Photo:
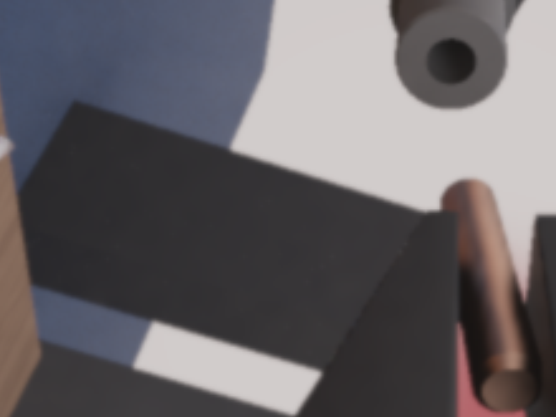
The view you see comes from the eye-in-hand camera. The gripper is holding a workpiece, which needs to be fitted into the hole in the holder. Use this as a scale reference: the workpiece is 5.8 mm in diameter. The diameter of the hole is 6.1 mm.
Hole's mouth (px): [451, 61]
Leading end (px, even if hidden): [466, 199]
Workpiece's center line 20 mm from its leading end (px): [490, 305]
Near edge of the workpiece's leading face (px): [466, 181]
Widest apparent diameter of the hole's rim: 51 px
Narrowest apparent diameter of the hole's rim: 46 px
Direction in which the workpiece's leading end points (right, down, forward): [-0.07, -0.53, 0.85]
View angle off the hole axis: 27.3°
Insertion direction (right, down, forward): [0.03, -0.64, 0.77]
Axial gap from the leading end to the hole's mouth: 24.6 mm
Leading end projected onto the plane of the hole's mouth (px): [465, 83]
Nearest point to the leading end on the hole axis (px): [449, 176]
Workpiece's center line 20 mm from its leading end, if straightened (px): [468, 331]
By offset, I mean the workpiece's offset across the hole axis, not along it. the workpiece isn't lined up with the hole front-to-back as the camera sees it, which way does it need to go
forward, toward the camera
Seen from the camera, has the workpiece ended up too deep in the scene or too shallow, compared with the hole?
Too deep
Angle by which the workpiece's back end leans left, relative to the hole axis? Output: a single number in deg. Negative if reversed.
-5.5
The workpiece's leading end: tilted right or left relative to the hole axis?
Left
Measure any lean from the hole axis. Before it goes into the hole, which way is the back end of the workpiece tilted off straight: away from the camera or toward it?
The back end is tilted 8.0° toward the camera.
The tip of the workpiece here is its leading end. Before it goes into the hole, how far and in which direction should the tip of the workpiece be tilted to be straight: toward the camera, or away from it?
8.0° toward the camera
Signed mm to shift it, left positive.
1.8 mm
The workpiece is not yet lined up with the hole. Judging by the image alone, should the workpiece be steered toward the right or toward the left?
Toward the left
